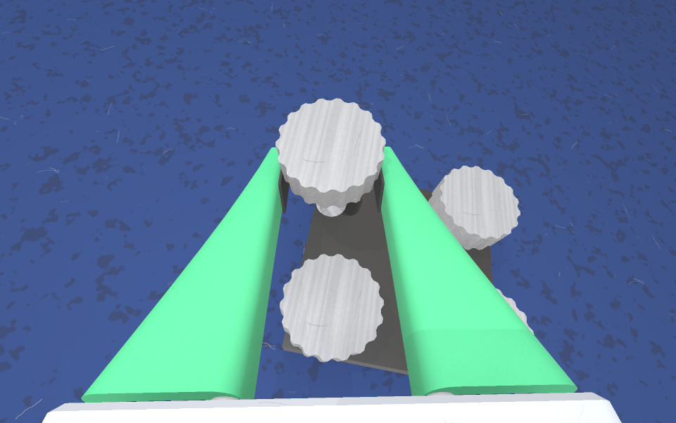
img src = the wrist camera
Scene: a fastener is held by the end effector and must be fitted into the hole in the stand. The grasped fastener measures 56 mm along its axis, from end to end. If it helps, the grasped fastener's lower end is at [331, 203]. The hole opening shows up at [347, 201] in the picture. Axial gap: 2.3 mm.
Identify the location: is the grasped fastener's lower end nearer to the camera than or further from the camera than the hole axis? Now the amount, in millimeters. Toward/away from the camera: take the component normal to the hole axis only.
nearer, 4.6 mm
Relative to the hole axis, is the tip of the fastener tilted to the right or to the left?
right
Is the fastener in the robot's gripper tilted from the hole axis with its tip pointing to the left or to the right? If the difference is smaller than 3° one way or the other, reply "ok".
right
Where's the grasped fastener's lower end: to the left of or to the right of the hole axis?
left
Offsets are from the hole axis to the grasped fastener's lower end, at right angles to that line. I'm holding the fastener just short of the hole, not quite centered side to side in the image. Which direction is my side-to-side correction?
Rightward.
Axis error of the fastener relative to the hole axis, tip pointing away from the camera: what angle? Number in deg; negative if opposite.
8
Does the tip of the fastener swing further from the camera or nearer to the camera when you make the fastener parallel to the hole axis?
nearer
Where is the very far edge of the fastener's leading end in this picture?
[334, 190]
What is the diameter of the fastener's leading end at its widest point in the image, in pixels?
28 px
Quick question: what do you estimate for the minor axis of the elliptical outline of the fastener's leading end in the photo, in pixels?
26 px
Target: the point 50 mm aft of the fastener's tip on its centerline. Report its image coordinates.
[331, 151]
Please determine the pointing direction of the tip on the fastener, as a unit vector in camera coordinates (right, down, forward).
[-0.02, 0.35, 0.94]
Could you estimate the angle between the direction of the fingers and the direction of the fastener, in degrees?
65°
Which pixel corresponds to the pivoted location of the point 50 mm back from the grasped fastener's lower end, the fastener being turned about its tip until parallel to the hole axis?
[345, 140]
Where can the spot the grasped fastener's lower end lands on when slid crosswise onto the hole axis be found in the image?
[347, 199]
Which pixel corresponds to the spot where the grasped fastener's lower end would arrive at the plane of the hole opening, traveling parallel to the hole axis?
[331, 205]
